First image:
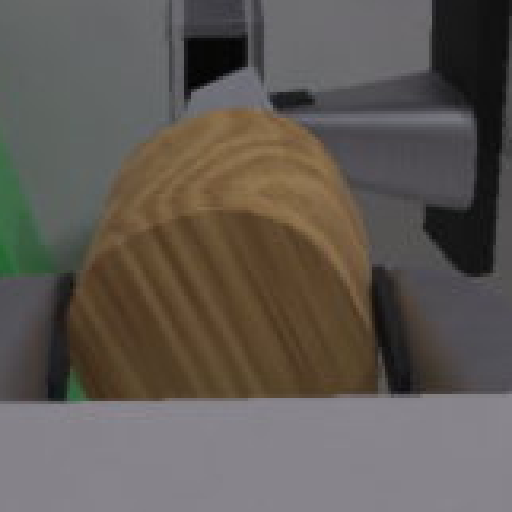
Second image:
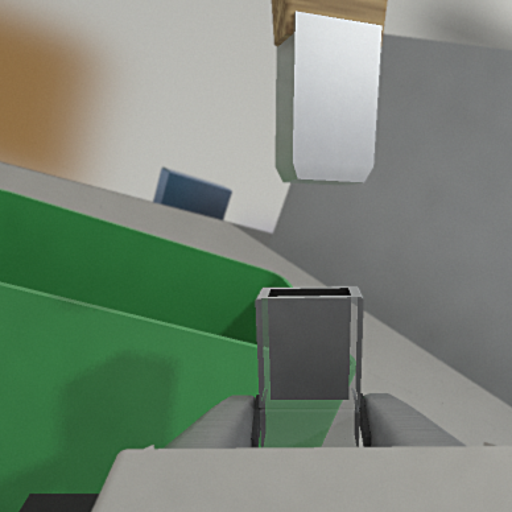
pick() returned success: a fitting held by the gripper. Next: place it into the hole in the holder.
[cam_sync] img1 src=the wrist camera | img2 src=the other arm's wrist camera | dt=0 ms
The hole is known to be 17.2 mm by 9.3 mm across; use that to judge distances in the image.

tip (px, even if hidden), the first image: (250, 127)
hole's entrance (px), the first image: (216, 92)
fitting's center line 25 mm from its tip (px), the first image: (241, 198)
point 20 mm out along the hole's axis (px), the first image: (219, 142)
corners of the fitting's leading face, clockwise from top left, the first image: (202, 92), (253, 70), (296, 160), (247, 181)
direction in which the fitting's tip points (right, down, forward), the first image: [0.11, -0.44, 0.89]
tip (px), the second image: (323, 182)
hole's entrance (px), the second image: (309, 292)
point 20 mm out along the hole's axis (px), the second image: (309, 192)
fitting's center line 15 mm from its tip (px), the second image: (326, 95)
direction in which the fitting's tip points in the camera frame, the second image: [-0.01, 0.96, 0.28]
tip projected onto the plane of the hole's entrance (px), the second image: (322, 295)
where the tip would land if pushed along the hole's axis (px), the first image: (243, 74)

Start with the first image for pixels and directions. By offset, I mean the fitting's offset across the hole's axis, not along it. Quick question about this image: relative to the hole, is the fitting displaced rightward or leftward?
It's displaced rightward.

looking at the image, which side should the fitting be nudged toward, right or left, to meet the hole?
left

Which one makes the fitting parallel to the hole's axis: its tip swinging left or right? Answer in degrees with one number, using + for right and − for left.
-4.6

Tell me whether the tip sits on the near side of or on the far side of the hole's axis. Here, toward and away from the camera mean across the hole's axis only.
near side

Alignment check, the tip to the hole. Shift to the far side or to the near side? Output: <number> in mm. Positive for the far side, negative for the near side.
2.4

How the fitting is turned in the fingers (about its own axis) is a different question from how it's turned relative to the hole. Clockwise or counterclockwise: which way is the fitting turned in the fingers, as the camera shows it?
counterclockwise

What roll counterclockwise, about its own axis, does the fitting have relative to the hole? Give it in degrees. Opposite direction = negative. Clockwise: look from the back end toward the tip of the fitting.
24.6

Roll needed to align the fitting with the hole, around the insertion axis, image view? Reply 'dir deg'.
cw 24.6

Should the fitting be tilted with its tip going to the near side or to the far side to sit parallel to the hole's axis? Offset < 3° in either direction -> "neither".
neither

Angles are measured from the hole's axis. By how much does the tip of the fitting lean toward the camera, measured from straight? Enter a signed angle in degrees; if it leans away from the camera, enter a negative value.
-2.2°

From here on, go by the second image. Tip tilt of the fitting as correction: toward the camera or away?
As correction, the tip should be tilted 4.7° away from the camera.

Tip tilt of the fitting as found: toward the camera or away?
As found, the tip is tilted 4.7° toward the camera.

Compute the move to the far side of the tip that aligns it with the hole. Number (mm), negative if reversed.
4.0

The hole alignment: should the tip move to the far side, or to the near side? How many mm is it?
4.0 mm to the far side
